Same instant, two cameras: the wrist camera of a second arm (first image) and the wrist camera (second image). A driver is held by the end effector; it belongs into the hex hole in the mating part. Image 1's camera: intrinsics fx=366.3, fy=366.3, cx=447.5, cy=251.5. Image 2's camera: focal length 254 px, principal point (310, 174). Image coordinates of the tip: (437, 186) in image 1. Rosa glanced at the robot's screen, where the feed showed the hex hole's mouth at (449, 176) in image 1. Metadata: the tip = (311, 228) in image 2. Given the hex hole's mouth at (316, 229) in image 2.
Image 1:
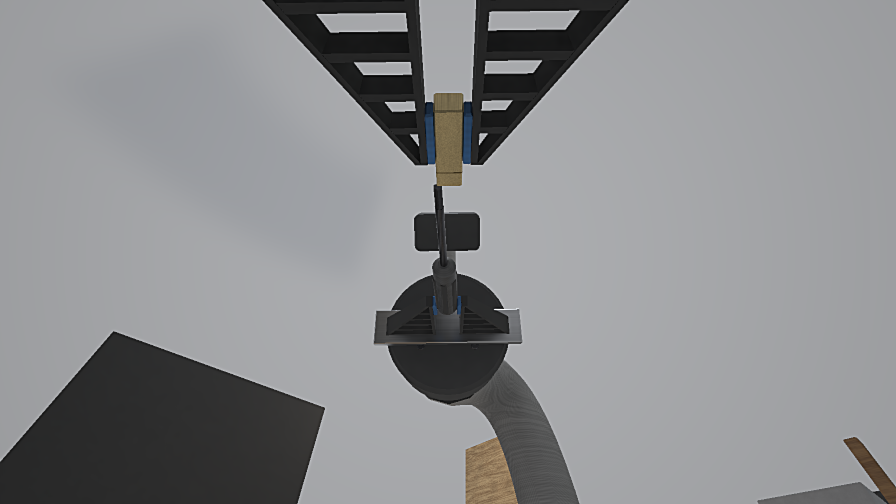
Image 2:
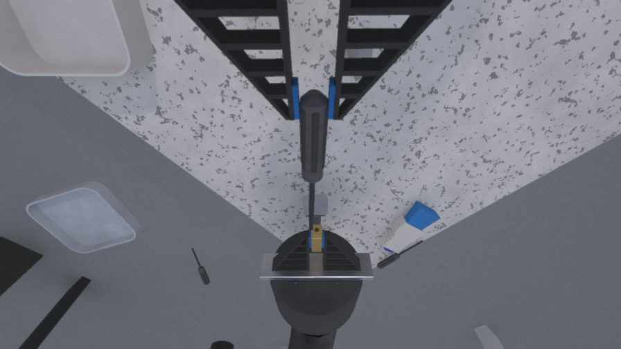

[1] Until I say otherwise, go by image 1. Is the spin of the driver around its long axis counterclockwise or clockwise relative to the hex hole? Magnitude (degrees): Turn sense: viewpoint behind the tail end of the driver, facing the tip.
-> Hard to tell from this view: somewhere between 9 degrees clockwise and 22 degrees counterclockwise. I'd look again from closer, or from another side.
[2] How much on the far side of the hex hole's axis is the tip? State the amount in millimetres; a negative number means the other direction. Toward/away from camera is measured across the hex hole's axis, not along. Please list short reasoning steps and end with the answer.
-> Tip at (437, 186), hex hole at (449, 176)
Gap along the axis ≈ 8.5 mm
Pushed straight in, it lands at (436, 165)
Its miss has a component of 10.9 px to the far side
Scale that way ≈ 2.36 px/mm
Offset = 10.9 / 2.36 = 4.6 mm
So: 4.6
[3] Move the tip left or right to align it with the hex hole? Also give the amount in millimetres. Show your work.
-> Tip at (437, 186), hex hole at (449, 176)
Gap along the axis ≈ 8.5 mm
Pushed straight in, it lands at (436, 165)
Its miss has a component of 12.2 px left
Scale that way ≈ 3.4 px/mm
Offset = 12.2 / 3.4 = 3.6 mm
So: right, 3.6 mm
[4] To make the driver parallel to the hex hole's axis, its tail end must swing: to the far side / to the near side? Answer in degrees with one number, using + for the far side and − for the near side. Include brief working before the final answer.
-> Tip at (437, 186)
50 mm back along its center line: (444, 265)
If it were straight, that would be at (441, 270)
The difference has a component of 4.1 px to the far side
At about 1.97 px/mm, that's 4.1 / 1.97 = 2.1 mm
Its tail end leans asin(2.1 / 50) = 2° that way, so its tip points to the near side
So: -2
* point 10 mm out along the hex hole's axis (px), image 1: (449, 200)
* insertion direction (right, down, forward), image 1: [-0.01, -0.57, -0.82]
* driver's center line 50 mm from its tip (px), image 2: (312, 175)
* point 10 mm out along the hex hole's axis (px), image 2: (316, 221)
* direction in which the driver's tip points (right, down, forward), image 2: [-0.01, 0.67, 0.74]
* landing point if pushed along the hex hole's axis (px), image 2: (311, 235)
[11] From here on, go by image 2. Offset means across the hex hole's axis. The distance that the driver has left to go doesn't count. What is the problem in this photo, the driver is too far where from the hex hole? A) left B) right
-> A
